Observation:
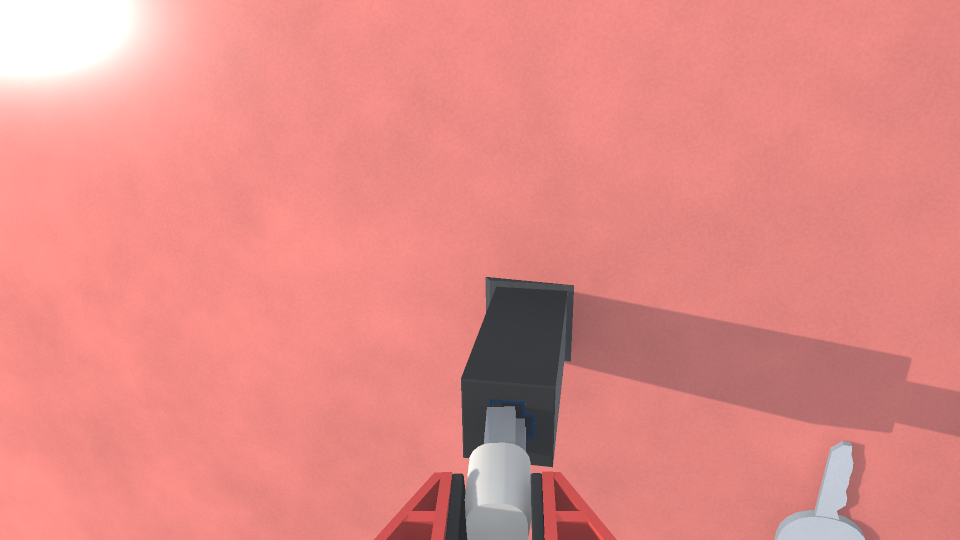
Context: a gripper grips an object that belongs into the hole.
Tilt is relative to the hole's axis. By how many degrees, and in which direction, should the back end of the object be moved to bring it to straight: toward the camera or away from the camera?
2°, away from the camera

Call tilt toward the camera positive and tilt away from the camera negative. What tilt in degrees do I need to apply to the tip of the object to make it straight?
+2°

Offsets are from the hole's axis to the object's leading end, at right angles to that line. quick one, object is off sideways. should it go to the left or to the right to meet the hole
to the right

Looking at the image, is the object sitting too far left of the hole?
Yes

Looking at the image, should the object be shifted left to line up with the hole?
No

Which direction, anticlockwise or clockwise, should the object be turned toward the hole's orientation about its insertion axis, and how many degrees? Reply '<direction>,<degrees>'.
clockwise,2

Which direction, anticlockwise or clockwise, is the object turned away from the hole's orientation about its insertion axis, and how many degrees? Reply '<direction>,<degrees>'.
anticlockwise,2

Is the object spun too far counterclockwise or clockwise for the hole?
Counterclockwise

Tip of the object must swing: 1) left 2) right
2

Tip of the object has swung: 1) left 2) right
1
